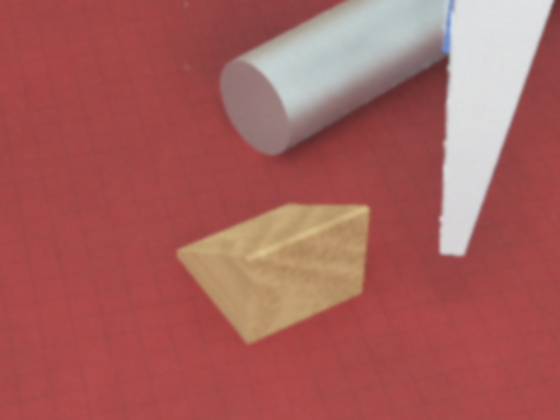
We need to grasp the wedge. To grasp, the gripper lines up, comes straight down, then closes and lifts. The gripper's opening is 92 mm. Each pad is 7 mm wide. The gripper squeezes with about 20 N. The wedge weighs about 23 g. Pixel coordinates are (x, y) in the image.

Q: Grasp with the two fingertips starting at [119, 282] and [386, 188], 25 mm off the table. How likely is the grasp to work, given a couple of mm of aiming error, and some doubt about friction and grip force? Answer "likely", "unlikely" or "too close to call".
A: too close to call
